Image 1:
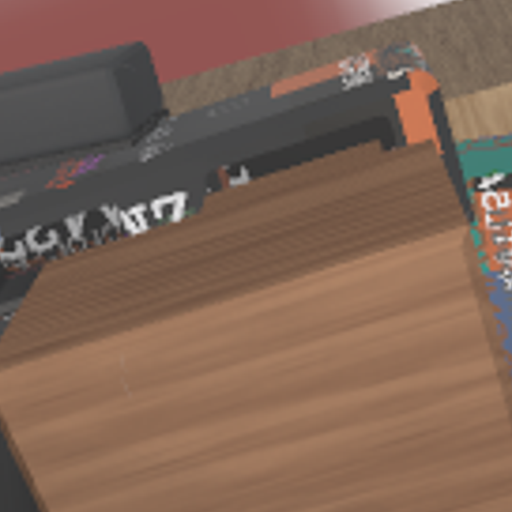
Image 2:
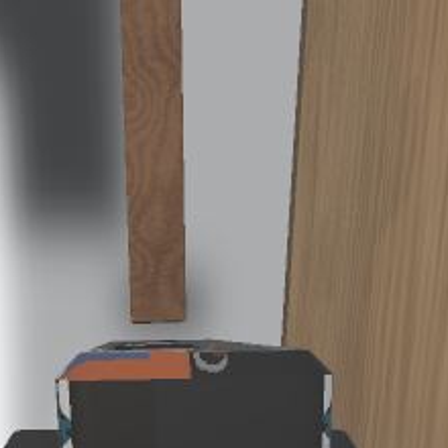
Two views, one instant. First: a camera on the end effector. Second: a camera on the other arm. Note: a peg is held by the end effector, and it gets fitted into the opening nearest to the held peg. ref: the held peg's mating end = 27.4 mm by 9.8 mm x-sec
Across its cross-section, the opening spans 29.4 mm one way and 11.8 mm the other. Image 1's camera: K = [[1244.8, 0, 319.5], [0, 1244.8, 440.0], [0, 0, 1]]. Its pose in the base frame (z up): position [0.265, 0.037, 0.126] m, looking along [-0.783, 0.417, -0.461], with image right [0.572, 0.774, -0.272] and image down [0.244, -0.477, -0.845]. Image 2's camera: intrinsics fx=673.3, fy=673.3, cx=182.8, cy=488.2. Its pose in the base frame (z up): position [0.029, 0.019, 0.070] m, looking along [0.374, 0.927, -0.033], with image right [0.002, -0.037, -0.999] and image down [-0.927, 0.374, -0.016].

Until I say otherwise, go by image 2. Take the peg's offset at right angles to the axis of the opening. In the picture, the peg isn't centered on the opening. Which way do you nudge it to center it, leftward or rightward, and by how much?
Leftward, 1.5 mm
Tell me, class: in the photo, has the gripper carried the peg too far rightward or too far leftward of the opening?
It has carried it too far rightward.
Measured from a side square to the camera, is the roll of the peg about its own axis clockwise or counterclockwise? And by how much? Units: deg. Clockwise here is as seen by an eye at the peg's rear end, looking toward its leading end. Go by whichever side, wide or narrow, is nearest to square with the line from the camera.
Counterclockwise, 2°
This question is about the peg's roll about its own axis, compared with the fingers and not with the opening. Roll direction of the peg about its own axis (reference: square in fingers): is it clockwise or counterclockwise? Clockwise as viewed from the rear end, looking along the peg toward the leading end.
Counterclockwise
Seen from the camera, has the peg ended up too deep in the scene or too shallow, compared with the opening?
Too shallow
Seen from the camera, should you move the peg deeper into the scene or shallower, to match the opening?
Deeper
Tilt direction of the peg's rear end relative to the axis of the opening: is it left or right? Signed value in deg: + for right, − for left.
0
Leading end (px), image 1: [301, 198]
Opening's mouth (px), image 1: [306, 180]
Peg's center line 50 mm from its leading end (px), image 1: [300, 314]
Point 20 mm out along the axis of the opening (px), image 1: [306, 217]
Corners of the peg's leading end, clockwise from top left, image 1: [204, 196], [379, 139], [398, 201], [226, 255]
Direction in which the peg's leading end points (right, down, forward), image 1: [-0.01, -0.44, 0.90]
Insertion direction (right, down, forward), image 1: [-0.01, -0.44, 0.90]
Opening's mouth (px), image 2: [149, 341]
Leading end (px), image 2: [156, 322]
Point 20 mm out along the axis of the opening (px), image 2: [146, 235]
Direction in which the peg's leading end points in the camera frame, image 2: [0.02, 0.97, 0.23]
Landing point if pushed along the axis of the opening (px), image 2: [157, 341]
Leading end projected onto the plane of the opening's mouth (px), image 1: [301, 192]
